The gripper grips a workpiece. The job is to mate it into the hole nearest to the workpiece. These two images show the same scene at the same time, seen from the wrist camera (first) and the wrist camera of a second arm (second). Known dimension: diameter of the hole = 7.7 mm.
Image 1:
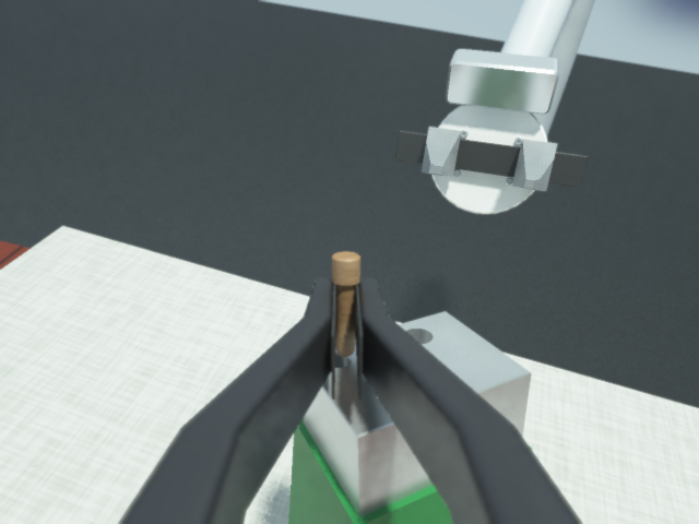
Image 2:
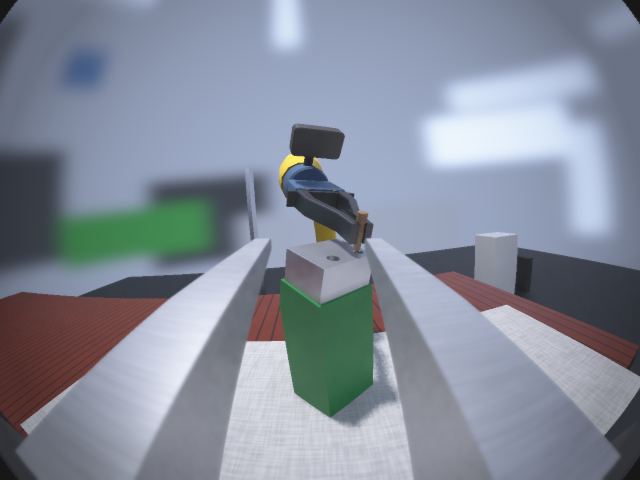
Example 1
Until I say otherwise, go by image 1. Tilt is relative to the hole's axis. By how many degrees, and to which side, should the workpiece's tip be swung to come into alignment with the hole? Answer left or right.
2.1 degrees, right
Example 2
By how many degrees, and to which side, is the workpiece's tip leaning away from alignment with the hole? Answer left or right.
2.1 degrees, left
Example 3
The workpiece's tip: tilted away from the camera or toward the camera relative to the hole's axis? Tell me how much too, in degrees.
4.5 degrees toward
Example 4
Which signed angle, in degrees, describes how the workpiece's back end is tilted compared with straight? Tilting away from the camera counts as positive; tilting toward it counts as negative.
+4.5°
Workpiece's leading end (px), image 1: [345, 355]
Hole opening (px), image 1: [338, 359]
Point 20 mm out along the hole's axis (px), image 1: [336, 306]
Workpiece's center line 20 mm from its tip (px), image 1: [345, 299]
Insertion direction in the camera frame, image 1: [0.03, 0.92, 0.39]
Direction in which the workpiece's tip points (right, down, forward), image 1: [-0.01, 0.95, 0.32]
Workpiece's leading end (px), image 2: [356, 250]
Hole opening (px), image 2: [358, 251]
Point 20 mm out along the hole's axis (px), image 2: [362, 229]
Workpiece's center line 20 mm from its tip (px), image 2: [360, 229]
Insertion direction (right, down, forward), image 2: [-0.11, 0.95, 0.31]
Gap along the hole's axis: 1.1 mm
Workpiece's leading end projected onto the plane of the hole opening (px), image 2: [356, 252]
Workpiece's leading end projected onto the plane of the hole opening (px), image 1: [345, 358]
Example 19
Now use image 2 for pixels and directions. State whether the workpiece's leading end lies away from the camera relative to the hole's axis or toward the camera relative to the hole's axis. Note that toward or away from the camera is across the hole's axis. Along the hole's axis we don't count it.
Toward
